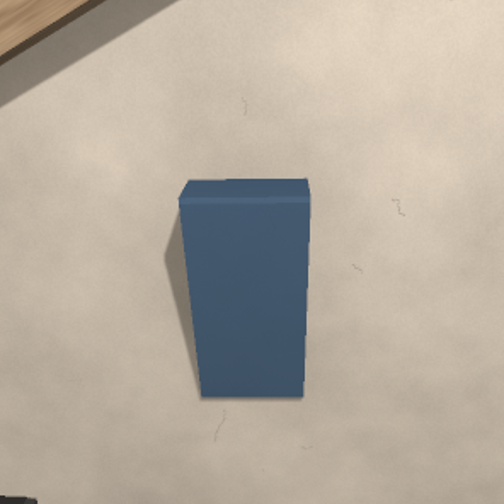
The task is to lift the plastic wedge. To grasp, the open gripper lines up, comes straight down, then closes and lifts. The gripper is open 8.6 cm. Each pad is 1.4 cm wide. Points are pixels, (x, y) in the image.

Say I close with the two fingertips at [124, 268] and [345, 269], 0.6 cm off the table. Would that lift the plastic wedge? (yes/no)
yes
